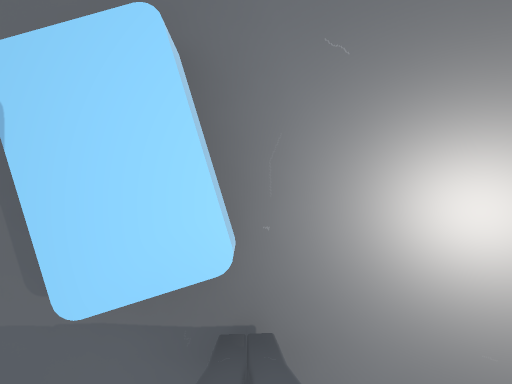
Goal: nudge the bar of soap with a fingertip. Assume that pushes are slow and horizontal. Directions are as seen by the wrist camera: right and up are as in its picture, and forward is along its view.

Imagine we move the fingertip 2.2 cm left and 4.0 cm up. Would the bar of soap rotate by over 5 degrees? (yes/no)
no

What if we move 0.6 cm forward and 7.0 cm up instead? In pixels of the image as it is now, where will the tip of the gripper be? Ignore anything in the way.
[247, 163]

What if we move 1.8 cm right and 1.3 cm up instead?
[298, 326]
